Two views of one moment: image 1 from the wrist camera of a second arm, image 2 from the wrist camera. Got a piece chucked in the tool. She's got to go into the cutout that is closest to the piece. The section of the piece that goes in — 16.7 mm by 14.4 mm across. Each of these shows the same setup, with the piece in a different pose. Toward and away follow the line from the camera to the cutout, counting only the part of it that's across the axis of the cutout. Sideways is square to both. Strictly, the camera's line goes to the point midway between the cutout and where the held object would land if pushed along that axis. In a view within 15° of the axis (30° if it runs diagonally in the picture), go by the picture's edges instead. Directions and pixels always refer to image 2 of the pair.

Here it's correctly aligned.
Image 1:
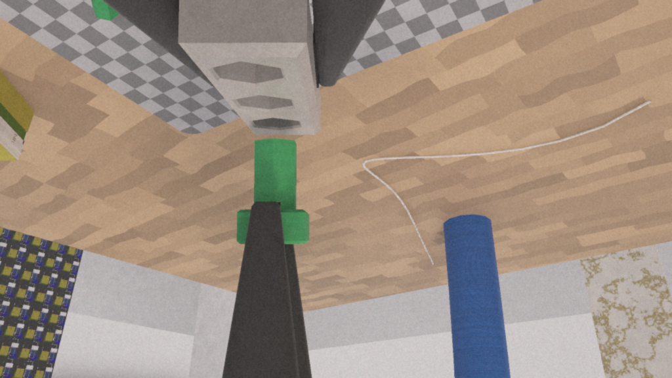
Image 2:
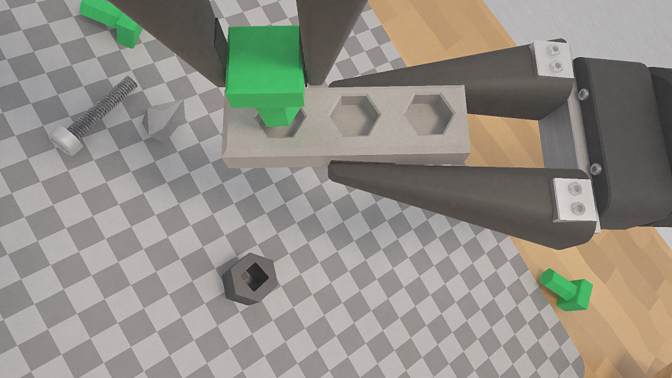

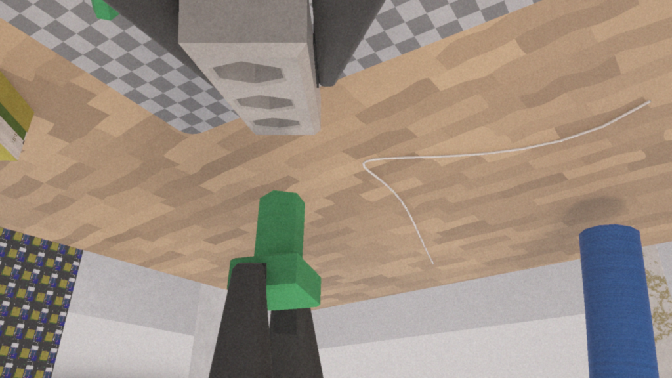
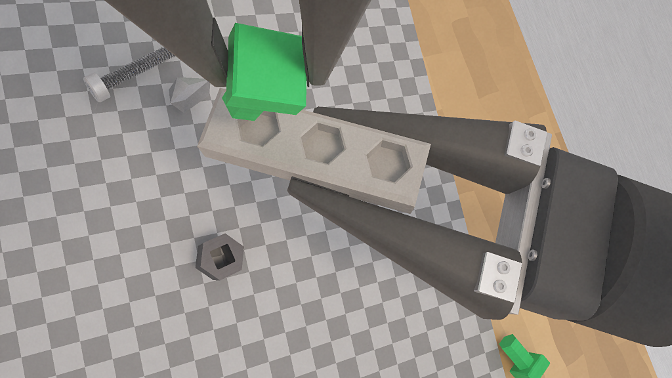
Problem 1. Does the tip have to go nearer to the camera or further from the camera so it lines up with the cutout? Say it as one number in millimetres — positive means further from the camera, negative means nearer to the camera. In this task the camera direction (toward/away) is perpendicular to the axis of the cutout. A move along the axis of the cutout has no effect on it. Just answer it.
2
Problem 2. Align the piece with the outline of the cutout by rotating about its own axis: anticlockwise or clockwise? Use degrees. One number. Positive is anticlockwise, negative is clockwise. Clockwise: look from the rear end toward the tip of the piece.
-17
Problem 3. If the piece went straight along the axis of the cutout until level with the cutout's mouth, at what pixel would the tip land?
(256, 130)
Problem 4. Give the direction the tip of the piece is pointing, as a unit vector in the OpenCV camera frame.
[-0.40, 0.15, 0.91]

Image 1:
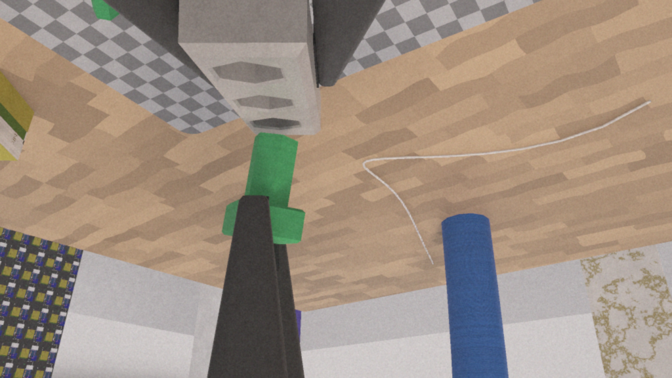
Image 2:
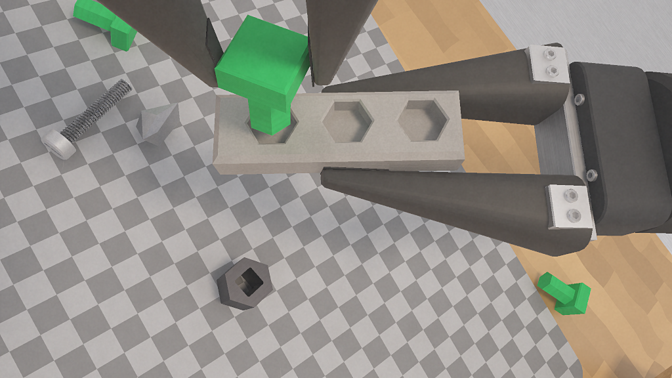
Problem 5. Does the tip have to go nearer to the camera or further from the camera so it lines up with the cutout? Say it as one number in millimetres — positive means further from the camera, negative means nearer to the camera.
0
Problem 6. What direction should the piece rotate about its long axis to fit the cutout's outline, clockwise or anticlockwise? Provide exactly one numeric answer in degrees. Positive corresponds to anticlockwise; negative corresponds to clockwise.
22
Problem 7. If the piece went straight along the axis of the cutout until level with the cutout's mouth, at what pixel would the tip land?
(271, 122)
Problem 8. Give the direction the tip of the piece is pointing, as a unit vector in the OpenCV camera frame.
[-0.09, 0.41, 0.91]

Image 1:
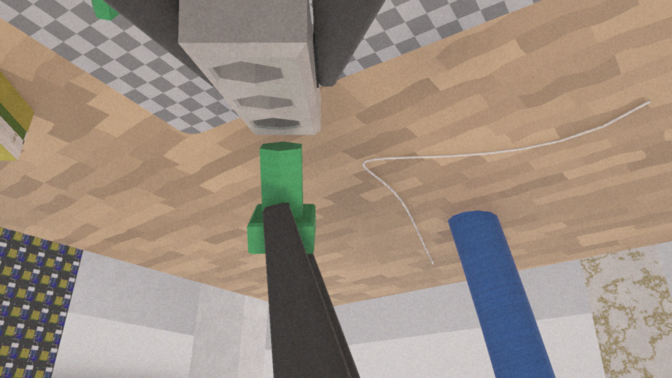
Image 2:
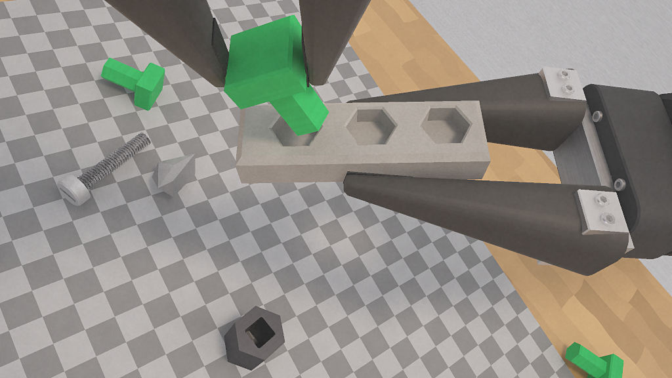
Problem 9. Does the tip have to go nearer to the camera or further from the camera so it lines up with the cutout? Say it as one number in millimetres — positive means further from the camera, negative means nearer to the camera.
3
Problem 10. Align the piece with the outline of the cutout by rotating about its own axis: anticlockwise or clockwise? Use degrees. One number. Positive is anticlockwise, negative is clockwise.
1
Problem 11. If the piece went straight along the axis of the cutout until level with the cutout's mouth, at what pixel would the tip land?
(309, 131)
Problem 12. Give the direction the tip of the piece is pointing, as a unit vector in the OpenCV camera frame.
[0.38, 0.45, 0.81]
